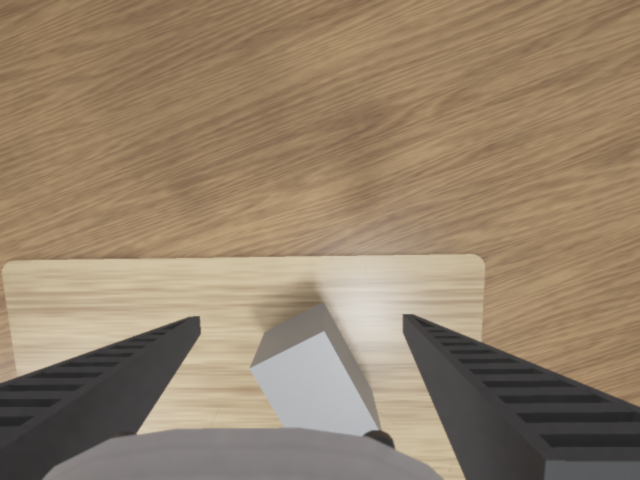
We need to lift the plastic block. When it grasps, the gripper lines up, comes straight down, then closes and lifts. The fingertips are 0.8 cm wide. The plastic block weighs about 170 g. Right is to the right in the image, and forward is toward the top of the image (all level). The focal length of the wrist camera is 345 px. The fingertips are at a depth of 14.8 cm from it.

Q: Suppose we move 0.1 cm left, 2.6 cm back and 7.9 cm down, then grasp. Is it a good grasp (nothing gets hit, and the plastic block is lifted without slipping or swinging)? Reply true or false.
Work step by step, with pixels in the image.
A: Open fingertips: (242, 316) and (372, 314)
Their height above the table: 1.5 cm
Way in: clear.
The fingers overlap it by 3.6 cm from their tips.
They meet a corner or a slope.
That's too steep for friction to hold.
Answer: false

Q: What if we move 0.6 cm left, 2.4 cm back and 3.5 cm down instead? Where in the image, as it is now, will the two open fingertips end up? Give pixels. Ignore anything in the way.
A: (215, 342) and (376, 341)

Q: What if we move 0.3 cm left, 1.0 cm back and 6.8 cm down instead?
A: (234, 298) and (372, 296)

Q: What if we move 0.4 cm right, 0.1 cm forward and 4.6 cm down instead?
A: (236, 291) and (390, 289)
